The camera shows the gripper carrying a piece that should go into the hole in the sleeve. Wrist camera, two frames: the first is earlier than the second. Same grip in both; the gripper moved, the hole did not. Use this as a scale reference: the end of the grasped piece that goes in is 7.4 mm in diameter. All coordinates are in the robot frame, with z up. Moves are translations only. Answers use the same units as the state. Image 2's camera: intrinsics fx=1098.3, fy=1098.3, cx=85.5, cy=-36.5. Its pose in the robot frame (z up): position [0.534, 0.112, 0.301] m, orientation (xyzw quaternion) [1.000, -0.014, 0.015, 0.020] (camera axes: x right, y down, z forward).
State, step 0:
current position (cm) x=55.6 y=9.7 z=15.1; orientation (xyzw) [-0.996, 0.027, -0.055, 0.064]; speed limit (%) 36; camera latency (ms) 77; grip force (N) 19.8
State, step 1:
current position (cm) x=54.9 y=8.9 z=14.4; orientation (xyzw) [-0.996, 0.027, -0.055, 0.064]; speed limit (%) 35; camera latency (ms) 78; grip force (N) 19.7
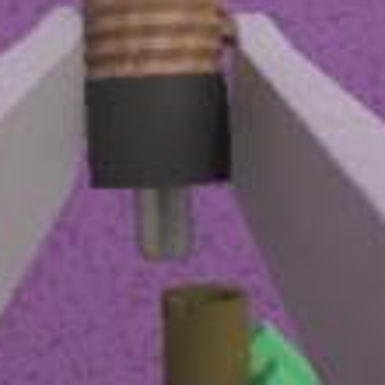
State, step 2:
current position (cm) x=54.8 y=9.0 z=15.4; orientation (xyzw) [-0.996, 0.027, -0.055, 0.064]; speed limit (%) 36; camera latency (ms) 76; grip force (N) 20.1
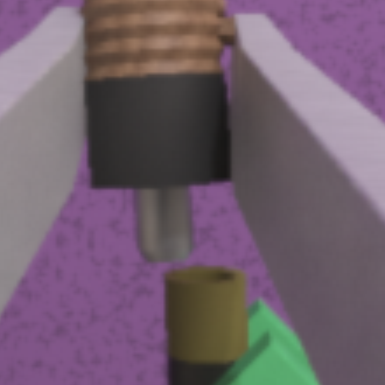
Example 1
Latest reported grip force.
20.1 N
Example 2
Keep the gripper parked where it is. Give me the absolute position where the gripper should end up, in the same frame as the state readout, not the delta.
x=54.8 y=9.0 z=15.4
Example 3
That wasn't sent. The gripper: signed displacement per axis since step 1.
x=-0.1 y=0.1 z=1.0
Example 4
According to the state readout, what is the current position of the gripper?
x=54.8 y=9.0 z=15.4
